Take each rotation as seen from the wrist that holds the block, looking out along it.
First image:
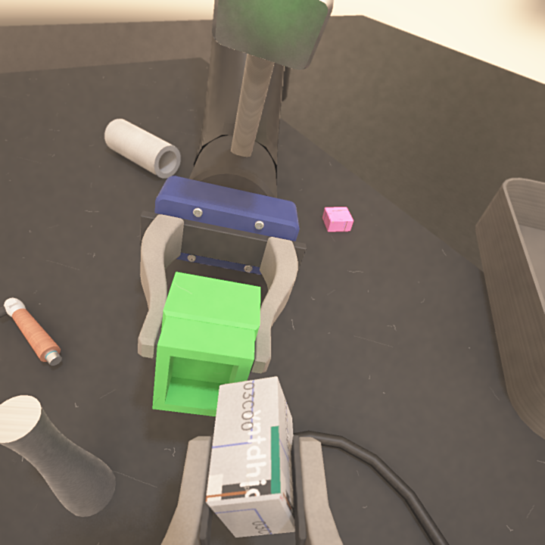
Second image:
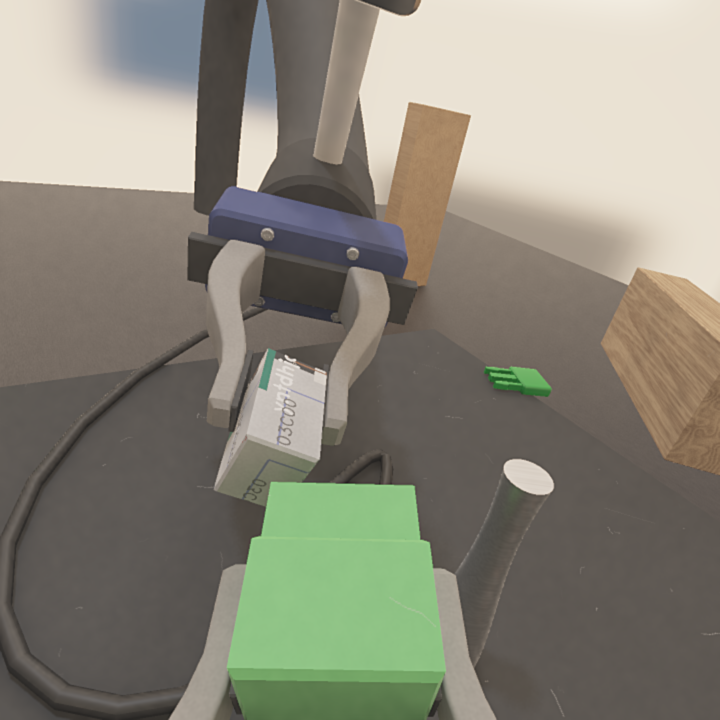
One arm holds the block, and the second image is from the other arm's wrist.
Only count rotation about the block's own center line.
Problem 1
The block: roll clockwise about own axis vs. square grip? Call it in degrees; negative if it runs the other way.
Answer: -15
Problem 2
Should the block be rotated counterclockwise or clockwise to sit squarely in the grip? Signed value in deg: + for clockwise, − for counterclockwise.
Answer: 15
